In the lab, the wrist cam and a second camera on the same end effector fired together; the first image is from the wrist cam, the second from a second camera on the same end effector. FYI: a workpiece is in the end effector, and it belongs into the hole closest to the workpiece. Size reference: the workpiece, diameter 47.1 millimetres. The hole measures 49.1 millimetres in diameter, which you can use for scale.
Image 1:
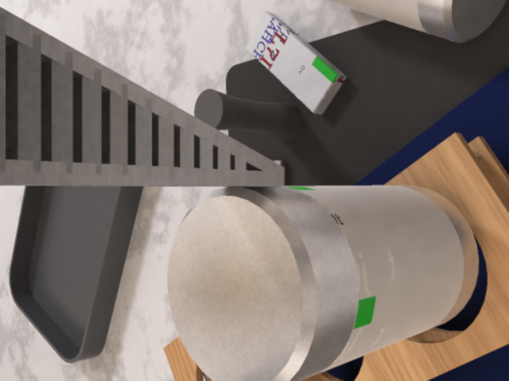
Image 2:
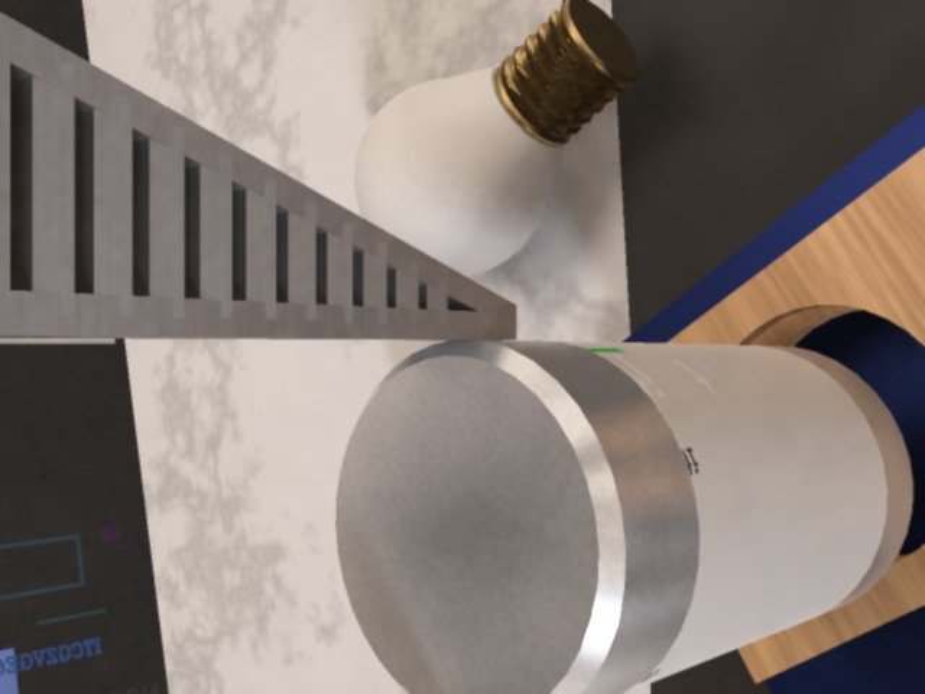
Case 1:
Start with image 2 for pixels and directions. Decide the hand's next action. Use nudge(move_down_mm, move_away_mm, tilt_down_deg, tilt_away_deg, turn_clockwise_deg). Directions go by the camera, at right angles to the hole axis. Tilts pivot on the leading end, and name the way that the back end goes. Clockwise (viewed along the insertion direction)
nudge(-5.7, -4.5, 1, 0, 0)
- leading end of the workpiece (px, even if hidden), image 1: [410, 256]
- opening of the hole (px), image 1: [416, 272]
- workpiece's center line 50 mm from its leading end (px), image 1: [319, 273]
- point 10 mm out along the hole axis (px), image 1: [402, 275]
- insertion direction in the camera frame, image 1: [0.68, 0.00, 0.73]
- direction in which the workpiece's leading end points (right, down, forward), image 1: [0.68, -0.01, 0.73]
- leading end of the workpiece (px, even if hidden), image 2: [782, 478]
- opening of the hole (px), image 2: [825, 438]
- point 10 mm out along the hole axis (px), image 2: [800, 442]
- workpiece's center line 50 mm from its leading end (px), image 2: [619, 507]
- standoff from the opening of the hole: 10.5 mm
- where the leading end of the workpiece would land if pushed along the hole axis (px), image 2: [808, 473]
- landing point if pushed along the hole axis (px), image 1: [425, 253]
